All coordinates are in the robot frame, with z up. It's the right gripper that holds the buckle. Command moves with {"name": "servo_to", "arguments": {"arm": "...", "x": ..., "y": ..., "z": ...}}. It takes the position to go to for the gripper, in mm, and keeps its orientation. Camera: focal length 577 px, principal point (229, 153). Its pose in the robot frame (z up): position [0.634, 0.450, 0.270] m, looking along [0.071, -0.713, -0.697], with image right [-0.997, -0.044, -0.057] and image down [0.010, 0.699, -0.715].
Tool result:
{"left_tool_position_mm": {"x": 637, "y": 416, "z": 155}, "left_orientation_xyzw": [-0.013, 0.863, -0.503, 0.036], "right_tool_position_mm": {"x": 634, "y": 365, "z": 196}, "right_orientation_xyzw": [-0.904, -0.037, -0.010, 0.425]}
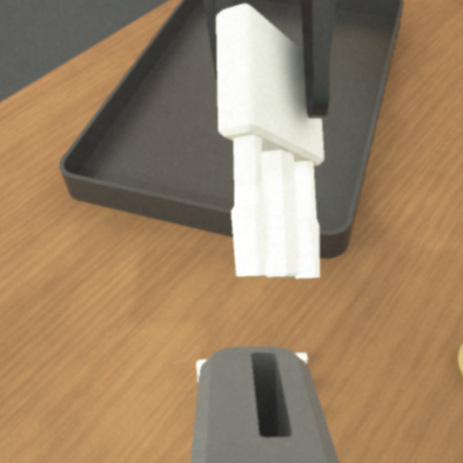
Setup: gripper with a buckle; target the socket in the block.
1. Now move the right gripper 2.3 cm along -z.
{"name": "servo_to", "arguments": {"arm": "right", "x": 634, "y": 365, "z": 173}}

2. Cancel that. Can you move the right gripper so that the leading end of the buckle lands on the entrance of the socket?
{"name": "servo_to", "arguments": {"arm": "right", "x": 637, "y": 381, "z": 185}}
